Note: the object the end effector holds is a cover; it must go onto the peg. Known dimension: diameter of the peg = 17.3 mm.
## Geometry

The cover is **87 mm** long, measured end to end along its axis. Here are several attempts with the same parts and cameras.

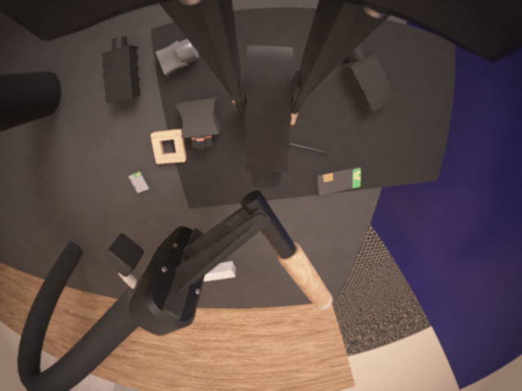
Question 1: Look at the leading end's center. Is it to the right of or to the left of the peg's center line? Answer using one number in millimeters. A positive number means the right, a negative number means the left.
+15.2
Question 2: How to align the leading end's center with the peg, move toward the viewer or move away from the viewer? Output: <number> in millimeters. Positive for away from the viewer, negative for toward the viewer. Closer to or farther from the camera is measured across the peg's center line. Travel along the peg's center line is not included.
+4.9
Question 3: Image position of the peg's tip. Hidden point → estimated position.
(250, 197)

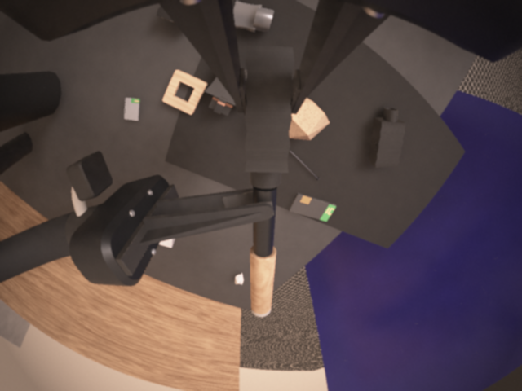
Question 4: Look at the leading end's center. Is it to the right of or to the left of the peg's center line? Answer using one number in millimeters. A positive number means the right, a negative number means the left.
0.0
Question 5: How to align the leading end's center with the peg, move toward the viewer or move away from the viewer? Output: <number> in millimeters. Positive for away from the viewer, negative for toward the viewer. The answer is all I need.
0.0
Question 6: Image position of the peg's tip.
(265, 186)

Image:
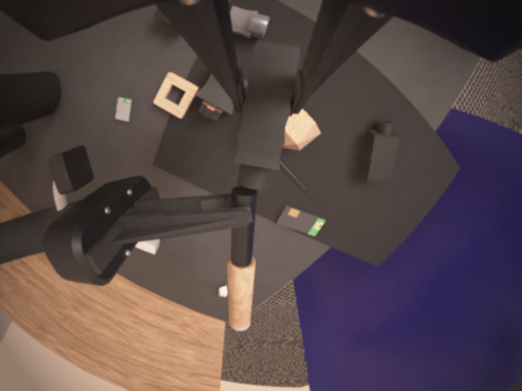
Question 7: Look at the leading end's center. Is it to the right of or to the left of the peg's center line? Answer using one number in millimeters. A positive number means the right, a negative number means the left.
+5.3
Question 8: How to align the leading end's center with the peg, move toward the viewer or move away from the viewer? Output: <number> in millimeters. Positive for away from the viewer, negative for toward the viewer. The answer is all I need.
-0.1
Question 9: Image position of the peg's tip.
(244, 190)

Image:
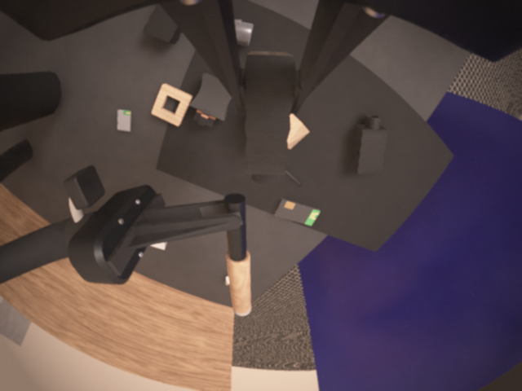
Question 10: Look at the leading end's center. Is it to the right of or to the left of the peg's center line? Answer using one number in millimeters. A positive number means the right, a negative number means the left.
+23.1
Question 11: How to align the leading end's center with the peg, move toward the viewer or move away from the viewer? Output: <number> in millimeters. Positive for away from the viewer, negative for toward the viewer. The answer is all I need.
0.0
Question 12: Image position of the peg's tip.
(234, 198)

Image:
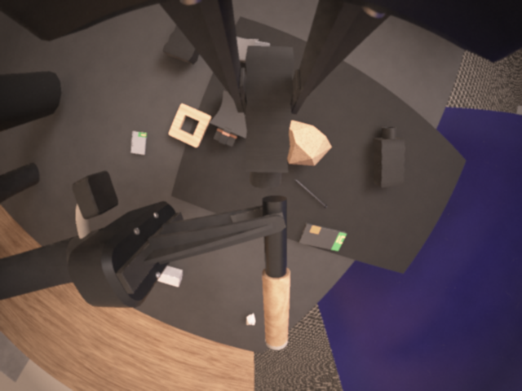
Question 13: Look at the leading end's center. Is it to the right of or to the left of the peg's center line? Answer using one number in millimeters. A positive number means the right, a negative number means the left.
-6.0
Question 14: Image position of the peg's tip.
(274, 198)

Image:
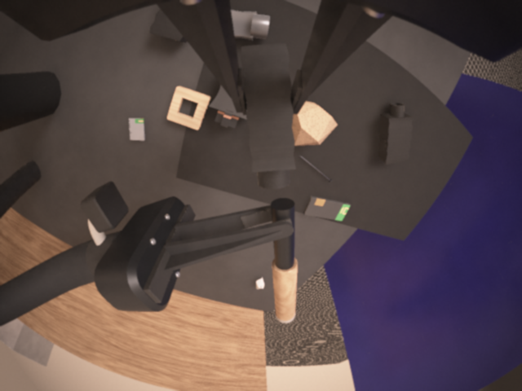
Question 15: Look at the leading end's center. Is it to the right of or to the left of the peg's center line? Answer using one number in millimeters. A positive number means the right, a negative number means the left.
-5.3
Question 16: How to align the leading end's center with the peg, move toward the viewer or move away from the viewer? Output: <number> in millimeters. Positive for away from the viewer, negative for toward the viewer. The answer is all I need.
-1.9
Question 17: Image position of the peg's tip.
(282, 203)

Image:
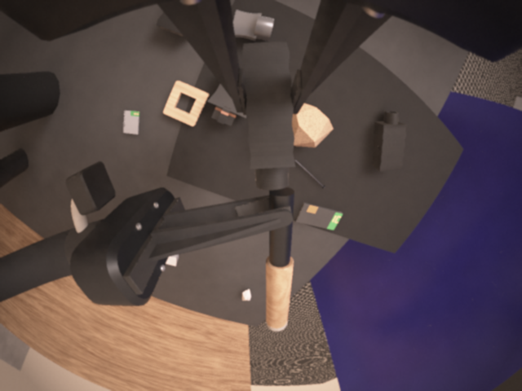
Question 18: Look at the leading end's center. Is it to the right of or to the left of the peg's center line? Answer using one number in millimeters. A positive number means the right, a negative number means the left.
-6.4
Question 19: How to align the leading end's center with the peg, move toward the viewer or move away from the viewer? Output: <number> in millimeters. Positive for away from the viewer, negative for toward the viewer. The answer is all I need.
+0.9
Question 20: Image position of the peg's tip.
(281, 191)

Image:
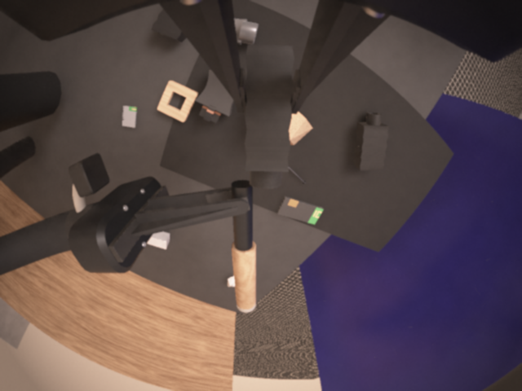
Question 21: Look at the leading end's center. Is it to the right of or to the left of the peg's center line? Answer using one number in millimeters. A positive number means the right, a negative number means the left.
+17.2
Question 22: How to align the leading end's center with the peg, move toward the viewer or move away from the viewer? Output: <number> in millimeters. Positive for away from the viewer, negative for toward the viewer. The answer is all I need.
+18.8
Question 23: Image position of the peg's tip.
(242, 183)
